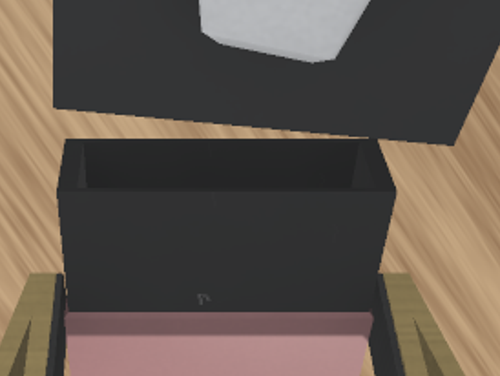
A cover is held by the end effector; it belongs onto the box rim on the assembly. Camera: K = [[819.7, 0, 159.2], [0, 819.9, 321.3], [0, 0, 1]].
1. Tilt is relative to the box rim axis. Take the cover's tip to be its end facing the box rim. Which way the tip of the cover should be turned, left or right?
It should be turned to the right.
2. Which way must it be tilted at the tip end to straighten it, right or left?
right
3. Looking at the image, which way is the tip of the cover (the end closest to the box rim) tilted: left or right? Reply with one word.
left
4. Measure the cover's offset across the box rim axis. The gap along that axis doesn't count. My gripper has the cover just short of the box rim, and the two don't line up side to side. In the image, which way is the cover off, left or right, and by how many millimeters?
Right, 2.6 mm
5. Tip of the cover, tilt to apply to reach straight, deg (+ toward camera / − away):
6.6°
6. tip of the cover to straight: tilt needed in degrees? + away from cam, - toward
-6.6°
